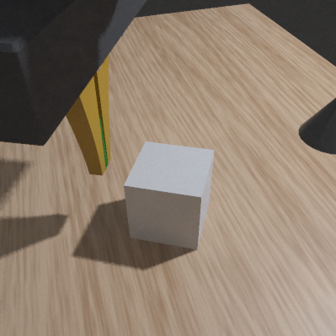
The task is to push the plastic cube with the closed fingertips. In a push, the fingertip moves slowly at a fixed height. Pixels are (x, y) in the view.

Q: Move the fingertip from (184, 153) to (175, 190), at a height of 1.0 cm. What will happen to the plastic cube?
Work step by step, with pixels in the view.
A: In the view, it goes mostly down.
The center of mass is at (171, 195). Projected to the push's height, it's at (171, 206).
The push's line passes through the center of mass.
Pushing down, through the center of mass, slides it with almost no turn.
Answer: It slides along with almost no turn.
